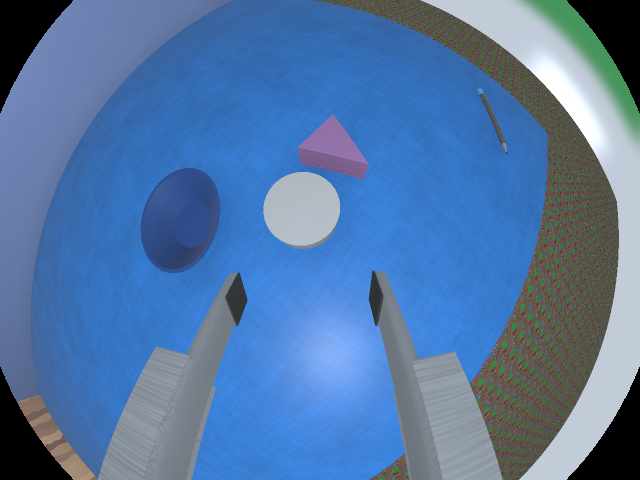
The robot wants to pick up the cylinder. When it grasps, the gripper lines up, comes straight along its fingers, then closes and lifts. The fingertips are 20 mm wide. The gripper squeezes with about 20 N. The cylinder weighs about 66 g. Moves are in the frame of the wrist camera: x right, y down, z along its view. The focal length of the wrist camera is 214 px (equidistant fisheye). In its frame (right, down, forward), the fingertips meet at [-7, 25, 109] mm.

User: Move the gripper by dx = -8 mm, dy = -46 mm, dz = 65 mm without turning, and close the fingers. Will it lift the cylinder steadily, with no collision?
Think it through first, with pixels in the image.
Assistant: Open fingertips: [261, 215] and [342, 213]
Their height above the table: 20 mm
Way in: clear.
The fingers overlap it by 12 mm from their tips.
Width at the pads: 62 mm
Once gripped, the pads press on it head-on.
Weight: about 66 g
Center of mass: [302, 210]
The pads can hold that.
Answer: Yes
